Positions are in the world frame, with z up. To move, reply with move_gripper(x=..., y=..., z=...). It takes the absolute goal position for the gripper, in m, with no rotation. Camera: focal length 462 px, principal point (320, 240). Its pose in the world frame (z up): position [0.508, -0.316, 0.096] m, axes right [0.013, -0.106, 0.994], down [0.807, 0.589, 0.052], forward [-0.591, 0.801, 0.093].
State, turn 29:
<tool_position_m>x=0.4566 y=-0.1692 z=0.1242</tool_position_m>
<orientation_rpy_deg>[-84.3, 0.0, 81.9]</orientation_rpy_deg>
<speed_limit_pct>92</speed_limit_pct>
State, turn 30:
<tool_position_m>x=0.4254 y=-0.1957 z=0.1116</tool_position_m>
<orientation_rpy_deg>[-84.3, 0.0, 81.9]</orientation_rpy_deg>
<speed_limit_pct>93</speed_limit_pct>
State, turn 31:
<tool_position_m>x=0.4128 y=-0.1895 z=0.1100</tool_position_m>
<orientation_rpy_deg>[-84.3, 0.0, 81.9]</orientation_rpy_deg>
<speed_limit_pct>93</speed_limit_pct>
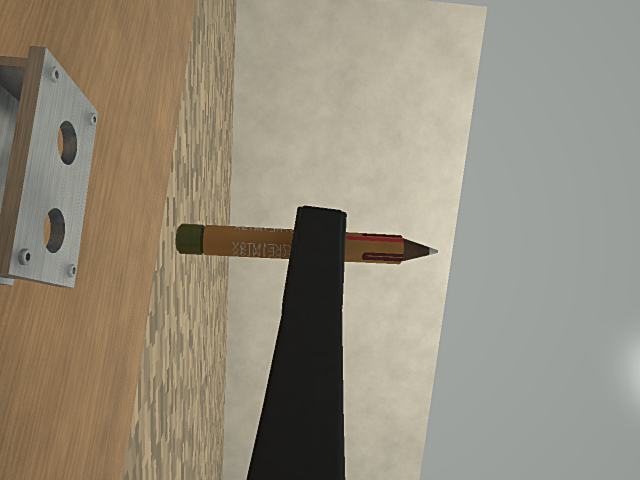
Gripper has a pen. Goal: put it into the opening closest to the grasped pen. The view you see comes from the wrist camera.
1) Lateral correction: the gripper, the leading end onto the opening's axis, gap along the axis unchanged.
move_gripper(x=0.4128, y=-0.1903, z=0.1100)
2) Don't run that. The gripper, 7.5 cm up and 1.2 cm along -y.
move_gripper(x=0.4128, y=-0.2015, z=0.1850)
